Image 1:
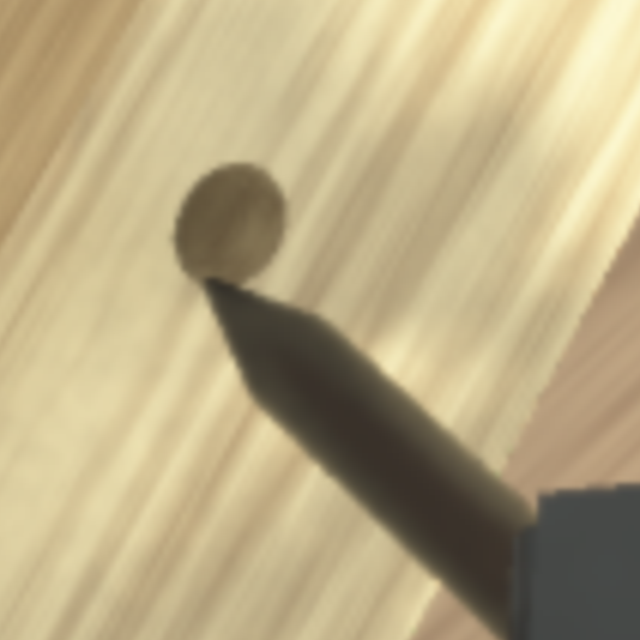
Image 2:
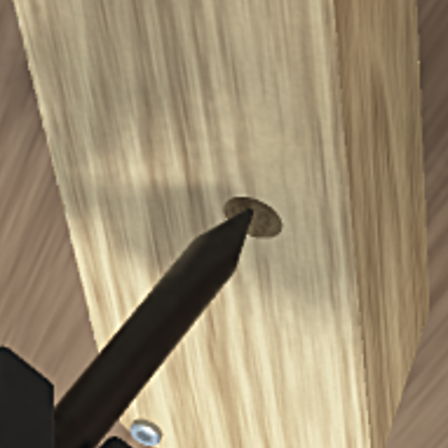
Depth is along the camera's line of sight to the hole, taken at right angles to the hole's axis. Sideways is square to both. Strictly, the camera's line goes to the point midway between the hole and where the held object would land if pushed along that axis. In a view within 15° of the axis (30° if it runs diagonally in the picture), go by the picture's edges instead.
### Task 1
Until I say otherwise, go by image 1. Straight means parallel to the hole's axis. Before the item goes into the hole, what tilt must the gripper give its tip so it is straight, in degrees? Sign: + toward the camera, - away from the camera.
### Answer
-8.8°

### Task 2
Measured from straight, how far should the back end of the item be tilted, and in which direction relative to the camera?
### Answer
8.8°, toward the camera

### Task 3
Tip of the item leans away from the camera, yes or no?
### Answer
No

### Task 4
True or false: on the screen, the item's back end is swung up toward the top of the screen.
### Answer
False

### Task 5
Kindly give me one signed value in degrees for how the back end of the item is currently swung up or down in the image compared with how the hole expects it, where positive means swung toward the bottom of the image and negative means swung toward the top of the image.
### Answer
+9.6°

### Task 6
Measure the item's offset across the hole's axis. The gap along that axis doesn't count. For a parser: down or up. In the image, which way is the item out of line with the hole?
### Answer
down

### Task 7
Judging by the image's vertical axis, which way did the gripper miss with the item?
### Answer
Down

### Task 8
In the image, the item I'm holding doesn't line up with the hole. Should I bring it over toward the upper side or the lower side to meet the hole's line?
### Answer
upper
